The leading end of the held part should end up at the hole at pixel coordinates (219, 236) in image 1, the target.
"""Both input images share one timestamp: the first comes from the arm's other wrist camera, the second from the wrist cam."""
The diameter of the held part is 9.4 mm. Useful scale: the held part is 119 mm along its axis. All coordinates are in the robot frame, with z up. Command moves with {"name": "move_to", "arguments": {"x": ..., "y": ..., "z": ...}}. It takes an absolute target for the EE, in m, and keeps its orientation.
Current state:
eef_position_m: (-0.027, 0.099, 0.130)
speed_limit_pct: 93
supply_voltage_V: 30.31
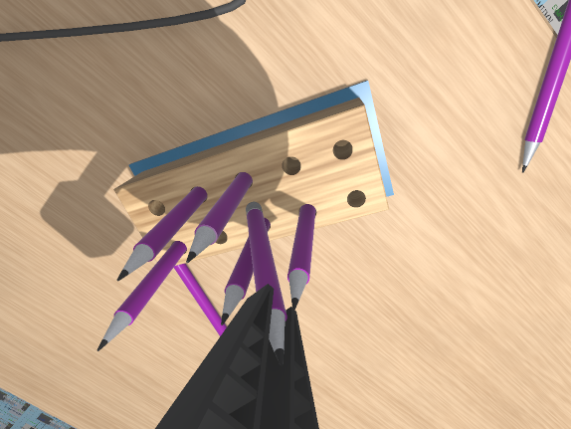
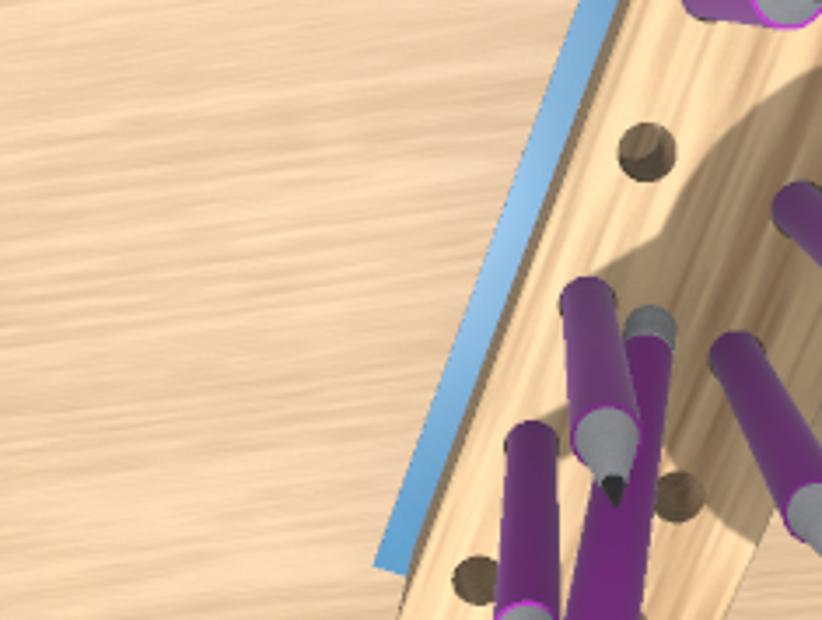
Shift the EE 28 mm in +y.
{"name": "move_to", "arguments": {"x": -0.027, "y": 0.127, "z": 0.130}}
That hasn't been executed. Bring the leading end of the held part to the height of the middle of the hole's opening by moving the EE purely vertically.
{"name": "move_to", "arguments": {"x": -0.027, "y": 0.099, "z": 0.129}}
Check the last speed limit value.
93%
